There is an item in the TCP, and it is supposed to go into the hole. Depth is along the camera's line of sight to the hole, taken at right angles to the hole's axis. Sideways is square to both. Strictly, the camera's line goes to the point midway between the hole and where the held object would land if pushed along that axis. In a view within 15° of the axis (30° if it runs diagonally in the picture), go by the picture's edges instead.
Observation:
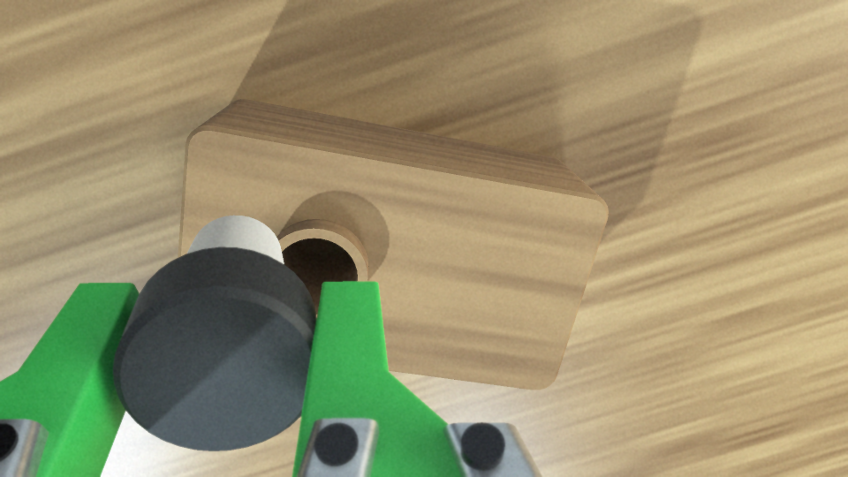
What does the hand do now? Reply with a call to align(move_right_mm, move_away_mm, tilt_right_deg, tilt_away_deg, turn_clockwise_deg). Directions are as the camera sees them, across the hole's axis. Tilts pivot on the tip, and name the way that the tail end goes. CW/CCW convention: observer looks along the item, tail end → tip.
align(15.5, 10.3, -9, 1, 0)
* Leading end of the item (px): (237, 255)
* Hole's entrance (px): (315, 277)
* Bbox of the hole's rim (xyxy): [273, 238, 357, 314]
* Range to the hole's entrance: 13.8 cm
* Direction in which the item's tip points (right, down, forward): [-0.21, -0.40, 0.89]

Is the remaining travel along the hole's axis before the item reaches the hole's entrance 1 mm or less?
No
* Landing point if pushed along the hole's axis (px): (261, 211)
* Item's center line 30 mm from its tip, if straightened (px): (186, 346)
